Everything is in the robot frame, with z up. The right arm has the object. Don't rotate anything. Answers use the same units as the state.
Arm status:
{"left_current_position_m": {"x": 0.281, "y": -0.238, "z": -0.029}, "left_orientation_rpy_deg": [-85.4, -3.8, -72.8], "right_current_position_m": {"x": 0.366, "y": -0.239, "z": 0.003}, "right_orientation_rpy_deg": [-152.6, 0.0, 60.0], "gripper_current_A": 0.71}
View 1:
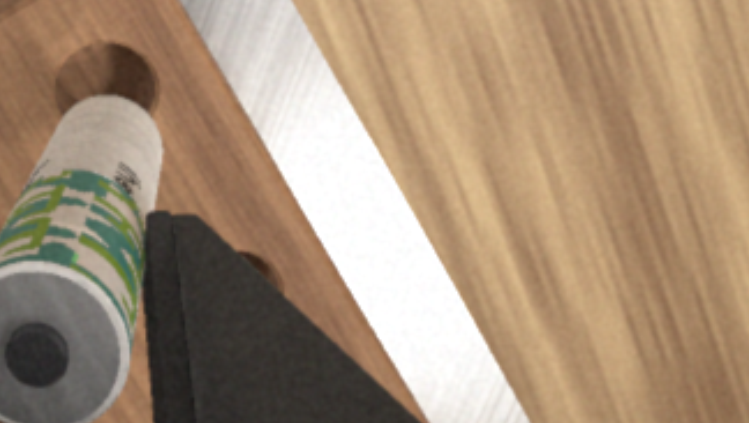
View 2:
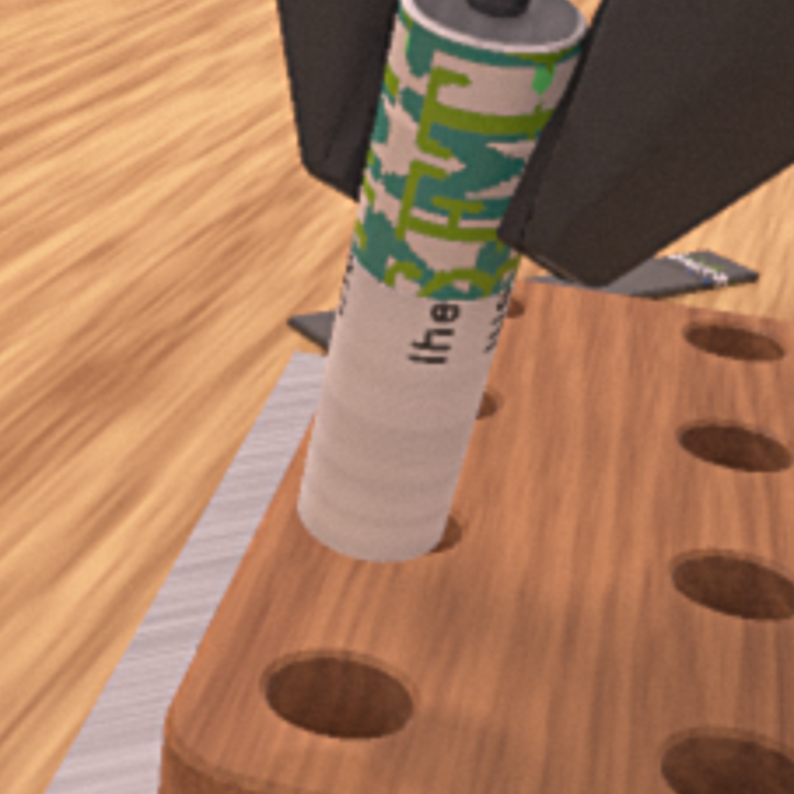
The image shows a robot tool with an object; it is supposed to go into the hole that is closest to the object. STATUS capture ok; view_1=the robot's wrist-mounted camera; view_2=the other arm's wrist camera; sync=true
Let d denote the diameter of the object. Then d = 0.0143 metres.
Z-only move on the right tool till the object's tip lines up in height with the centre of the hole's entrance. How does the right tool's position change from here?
{"x": 0.000, "y": 0.000, "z": -0.021}

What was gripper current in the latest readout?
0.71 A

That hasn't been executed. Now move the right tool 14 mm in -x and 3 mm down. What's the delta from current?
{"x": -0.014, "y": 0.000, "z": -0.003}
